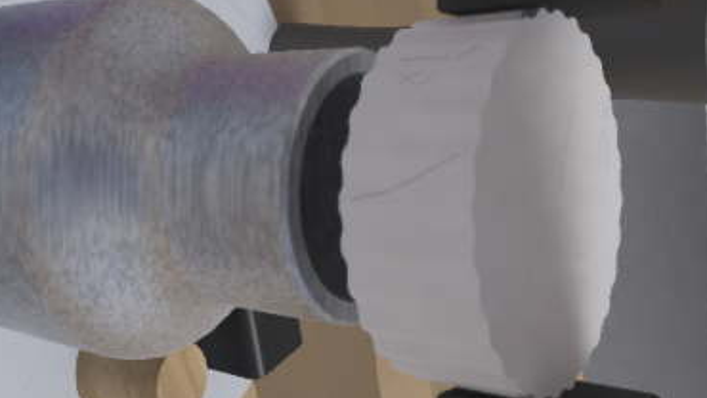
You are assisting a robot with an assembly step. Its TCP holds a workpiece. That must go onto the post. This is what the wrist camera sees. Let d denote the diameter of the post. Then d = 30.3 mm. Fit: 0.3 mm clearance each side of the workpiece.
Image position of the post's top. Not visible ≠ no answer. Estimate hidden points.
[363, 187]

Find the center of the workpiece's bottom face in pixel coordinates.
[434, 198]

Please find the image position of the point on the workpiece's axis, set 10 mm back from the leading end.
[537, 203]

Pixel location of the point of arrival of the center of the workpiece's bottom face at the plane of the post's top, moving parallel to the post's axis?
[368, 193]

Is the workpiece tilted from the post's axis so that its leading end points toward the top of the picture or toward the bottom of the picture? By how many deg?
Down, 1°

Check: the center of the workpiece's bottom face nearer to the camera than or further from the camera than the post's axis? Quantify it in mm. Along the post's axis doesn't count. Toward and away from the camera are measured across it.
Further, 1 mm
